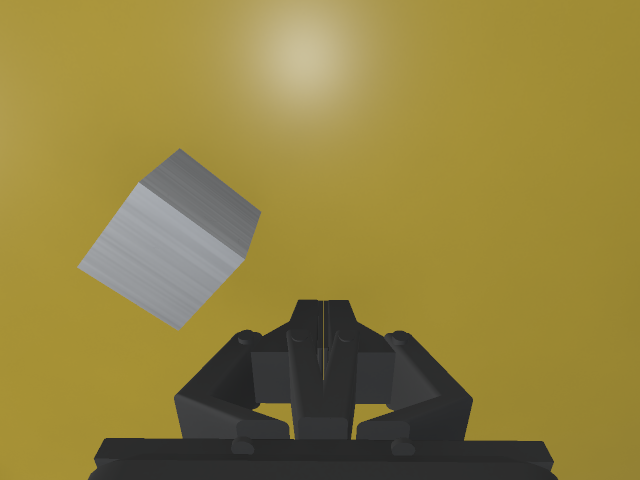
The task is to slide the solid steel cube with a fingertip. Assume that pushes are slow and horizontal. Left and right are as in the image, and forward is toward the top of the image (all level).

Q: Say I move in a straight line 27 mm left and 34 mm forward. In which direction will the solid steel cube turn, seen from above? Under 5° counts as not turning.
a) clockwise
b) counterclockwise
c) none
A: b

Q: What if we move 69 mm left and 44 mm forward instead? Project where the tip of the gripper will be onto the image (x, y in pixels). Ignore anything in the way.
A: [89, 204]

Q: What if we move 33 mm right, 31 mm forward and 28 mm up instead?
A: [457, 295]

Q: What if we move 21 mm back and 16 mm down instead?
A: [323, 340]

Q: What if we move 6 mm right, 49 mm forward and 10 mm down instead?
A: [343, 177]

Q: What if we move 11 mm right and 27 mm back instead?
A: [353, 382]

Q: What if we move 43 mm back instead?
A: [322, 411]
